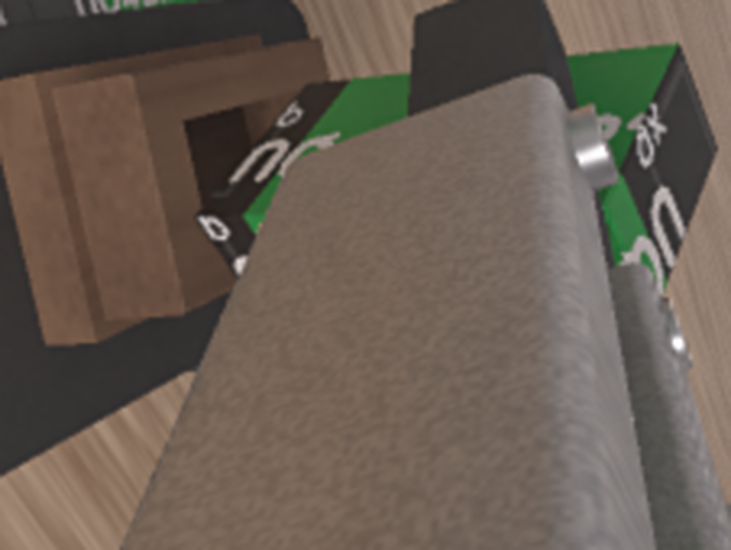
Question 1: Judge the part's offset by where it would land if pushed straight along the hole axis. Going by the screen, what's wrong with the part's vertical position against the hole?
It's low
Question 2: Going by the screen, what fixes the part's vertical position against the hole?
Bring it higher
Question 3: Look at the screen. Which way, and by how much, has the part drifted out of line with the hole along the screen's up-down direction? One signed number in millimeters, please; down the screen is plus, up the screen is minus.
+3.9 mm
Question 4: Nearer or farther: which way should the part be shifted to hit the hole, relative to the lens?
Farther
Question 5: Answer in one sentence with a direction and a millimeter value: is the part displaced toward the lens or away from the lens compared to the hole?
It is displaced 9.0 mm toward the lens.
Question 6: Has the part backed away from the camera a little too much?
No
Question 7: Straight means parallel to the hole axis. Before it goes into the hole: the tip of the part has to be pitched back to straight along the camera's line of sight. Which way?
Toward the lens
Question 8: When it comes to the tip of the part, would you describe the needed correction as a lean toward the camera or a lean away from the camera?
Toward
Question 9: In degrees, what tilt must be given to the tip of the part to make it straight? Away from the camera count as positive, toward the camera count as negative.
-5.6°
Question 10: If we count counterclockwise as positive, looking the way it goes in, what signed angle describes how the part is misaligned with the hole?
27.7°
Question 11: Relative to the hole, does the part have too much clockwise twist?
No.
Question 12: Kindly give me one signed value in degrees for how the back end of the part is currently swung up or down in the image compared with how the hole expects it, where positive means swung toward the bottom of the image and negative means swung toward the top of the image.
+3.2°
